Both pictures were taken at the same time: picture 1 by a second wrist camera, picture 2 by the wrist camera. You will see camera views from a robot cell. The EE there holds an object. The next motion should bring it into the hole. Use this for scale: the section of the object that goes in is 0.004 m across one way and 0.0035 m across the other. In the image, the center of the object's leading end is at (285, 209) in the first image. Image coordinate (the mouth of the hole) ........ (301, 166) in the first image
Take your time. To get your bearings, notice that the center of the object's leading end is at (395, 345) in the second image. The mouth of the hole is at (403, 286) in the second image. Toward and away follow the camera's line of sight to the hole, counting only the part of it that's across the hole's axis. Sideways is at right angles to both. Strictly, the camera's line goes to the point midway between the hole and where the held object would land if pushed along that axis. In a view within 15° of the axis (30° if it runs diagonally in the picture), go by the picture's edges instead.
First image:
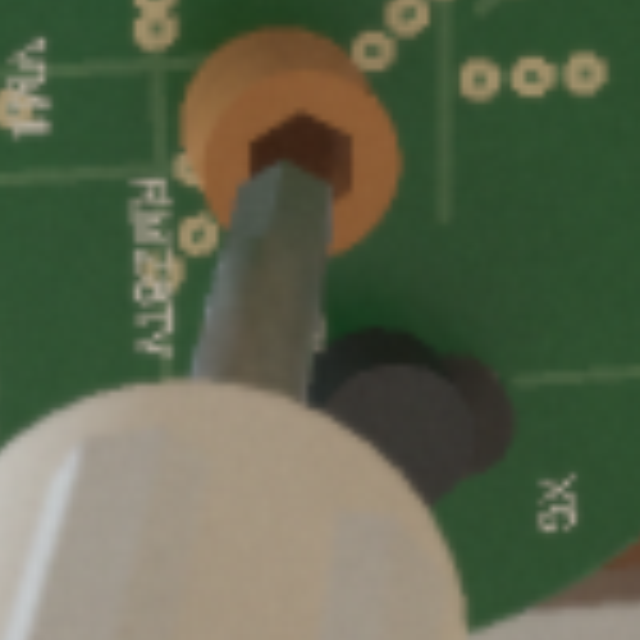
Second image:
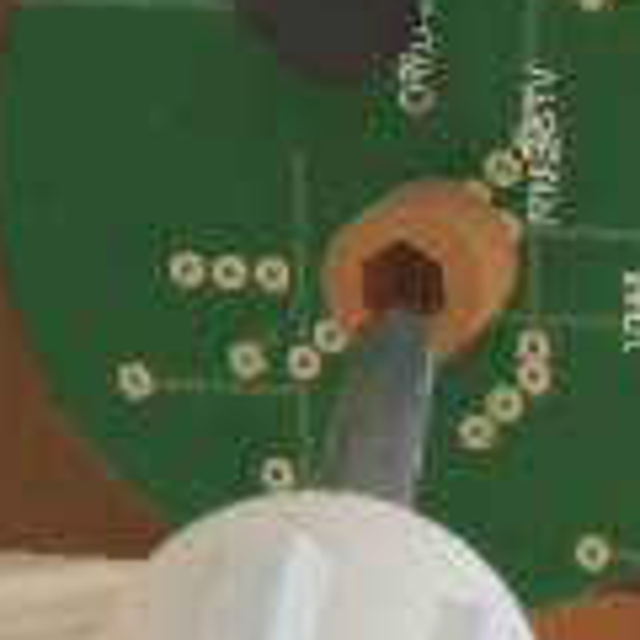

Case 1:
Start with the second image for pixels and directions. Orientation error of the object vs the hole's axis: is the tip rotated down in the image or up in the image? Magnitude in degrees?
Up, 2 degrees
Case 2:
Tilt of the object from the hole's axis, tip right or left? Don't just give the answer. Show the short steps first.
Tip at (395, 345)
30 mm back along its center line: (349, 564)
If it were straight, that would be at (185, 530)
The difference has a component of 158.0 px right
At about 24.36 px/mm, that's 158.0 / 24.36 = 6.5 mm
Its tail end leans asin(6.5 / 30) = 13° that way, so its tip points left
Answer: Left
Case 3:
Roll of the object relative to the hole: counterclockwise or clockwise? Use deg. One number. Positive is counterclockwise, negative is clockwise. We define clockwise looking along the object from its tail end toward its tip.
0
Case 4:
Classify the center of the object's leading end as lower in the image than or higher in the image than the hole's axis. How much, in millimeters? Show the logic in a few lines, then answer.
Tip at (395, 345), hole at (403, 286)
Gap along the axis ≈ 7.5 mm
Pushed straight in, it lands at (440, 306)
Its miss has a component of 18.0 px down in the image
Scale that way ≈ 20.88 px/mm
Offset = 18.0 / 20.88 = 0.9 mm
Answer: Lower, 0.9 mm
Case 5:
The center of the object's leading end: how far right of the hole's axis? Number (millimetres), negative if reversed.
1.8
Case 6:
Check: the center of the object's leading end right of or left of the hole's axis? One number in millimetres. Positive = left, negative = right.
-1.8
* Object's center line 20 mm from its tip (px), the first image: (250, 374)
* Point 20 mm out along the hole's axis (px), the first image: (391, 338)
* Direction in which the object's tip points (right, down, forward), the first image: [0.00, -0.36, 0.93]
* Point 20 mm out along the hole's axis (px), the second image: (274, 394)
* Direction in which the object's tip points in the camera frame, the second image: [0.00, -0.36, 0.93]
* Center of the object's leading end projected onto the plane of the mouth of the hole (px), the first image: (254, 148)
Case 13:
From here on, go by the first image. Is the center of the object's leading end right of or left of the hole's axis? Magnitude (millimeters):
Left, 1.3 mm
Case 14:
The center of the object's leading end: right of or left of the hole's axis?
Left
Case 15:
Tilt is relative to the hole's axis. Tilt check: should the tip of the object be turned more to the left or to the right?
left
